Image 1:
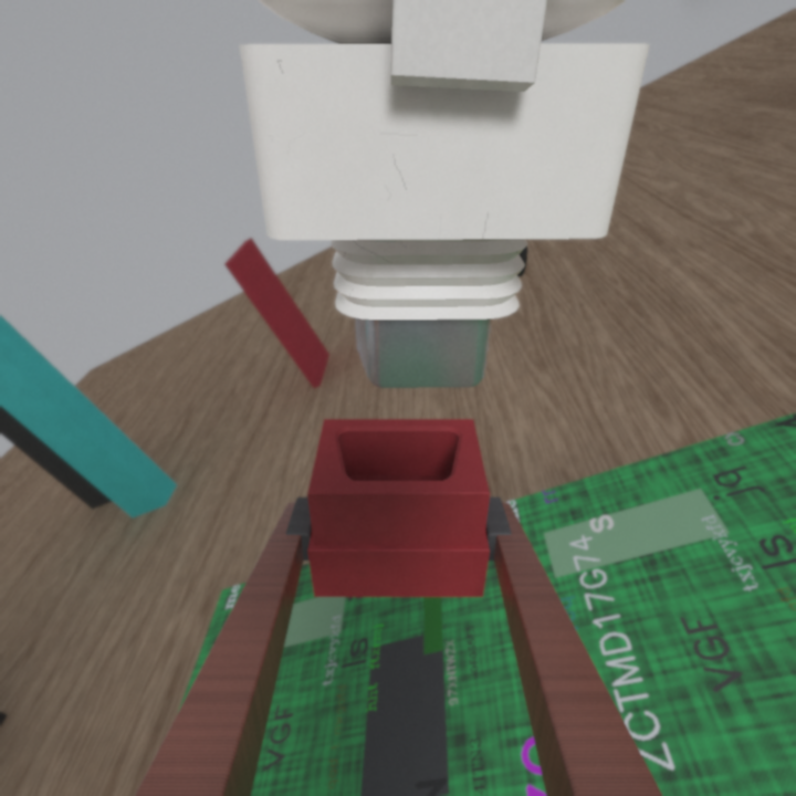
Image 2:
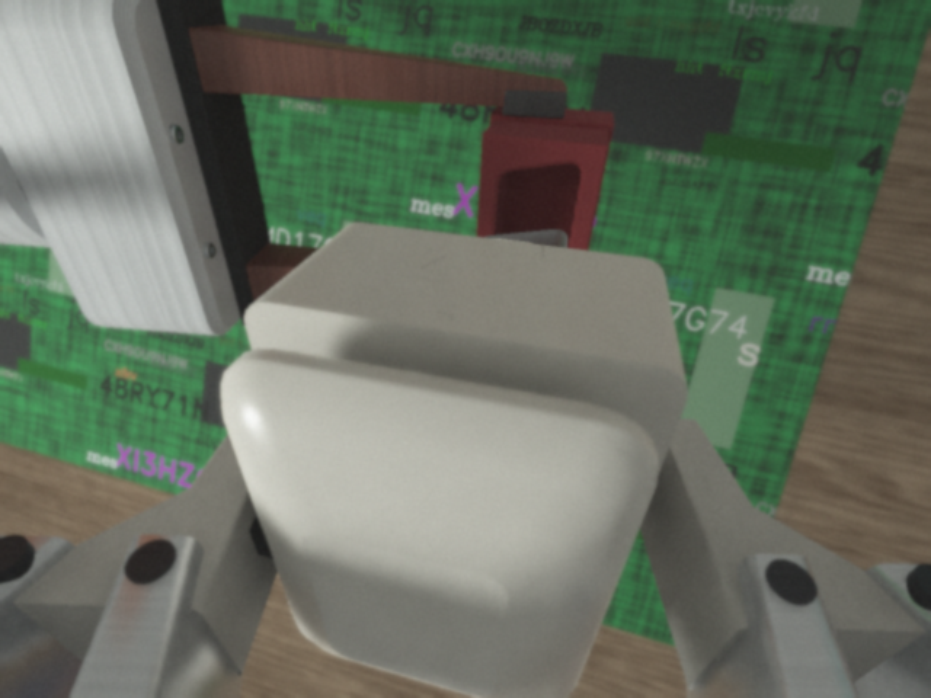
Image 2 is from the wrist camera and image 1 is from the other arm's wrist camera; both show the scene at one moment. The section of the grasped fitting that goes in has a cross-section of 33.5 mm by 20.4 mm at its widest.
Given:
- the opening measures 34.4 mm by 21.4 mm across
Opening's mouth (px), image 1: (398, 451)
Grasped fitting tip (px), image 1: (424, 366)
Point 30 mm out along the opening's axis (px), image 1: (398, 353)
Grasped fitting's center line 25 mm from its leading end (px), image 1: (427, 265)
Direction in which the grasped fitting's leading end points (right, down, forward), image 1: [0.00, 0.84, 0.55]
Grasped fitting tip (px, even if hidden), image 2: (516, 289)
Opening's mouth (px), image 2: (533, 225)
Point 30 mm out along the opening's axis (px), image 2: (518, 272)
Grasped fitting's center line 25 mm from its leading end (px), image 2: (497, 347)
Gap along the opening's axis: 26.8 mm
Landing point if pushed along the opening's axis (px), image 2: (529, 246)
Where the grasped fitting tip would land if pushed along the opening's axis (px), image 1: (421, 452)
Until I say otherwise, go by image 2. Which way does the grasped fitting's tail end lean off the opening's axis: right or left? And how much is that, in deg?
1.1° left
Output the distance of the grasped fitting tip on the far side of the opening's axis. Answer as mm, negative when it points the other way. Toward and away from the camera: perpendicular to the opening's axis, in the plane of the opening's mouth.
+6.1
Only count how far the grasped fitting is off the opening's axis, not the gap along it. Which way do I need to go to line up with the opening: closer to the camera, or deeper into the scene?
Closer to the camera.
